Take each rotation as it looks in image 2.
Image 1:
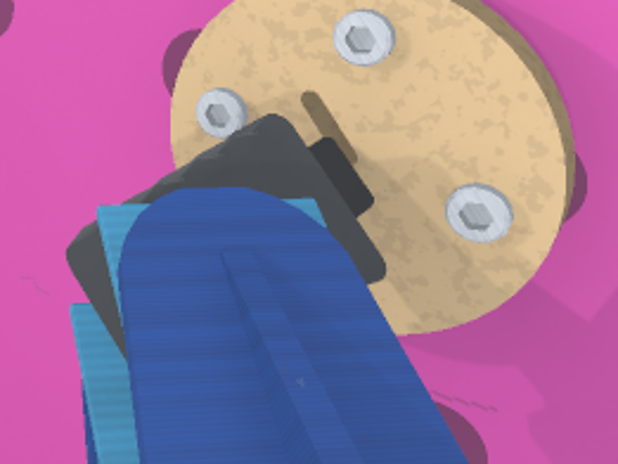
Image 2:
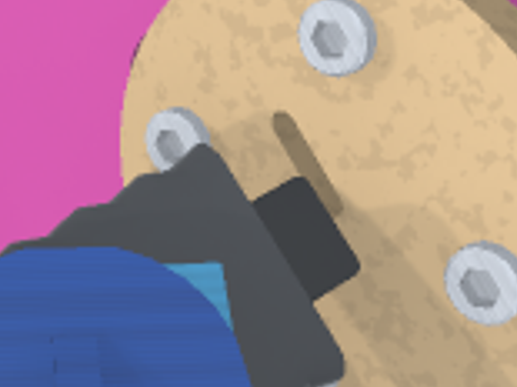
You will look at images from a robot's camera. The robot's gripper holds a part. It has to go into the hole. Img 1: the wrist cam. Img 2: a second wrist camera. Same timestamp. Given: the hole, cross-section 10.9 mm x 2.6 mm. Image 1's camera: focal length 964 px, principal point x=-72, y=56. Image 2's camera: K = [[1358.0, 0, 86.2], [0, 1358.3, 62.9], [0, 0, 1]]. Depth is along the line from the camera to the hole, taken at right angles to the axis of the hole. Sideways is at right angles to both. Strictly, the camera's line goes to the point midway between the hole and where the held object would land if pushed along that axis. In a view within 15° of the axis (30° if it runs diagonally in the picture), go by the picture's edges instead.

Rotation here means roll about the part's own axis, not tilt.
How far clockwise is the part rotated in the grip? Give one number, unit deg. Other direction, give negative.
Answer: +26
